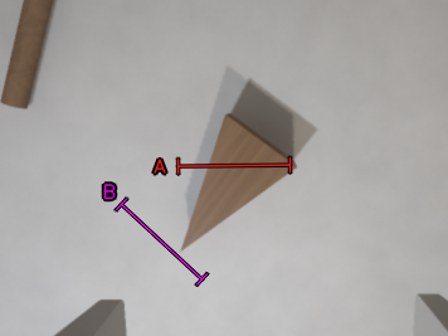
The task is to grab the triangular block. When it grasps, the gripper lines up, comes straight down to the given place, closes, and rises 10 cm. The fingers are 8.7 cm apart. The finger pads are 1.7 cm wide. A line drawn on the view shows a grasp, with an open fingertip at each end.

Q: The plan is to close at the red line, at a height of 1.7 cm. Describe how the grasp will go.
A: A finger hits the triangular block on the way in.
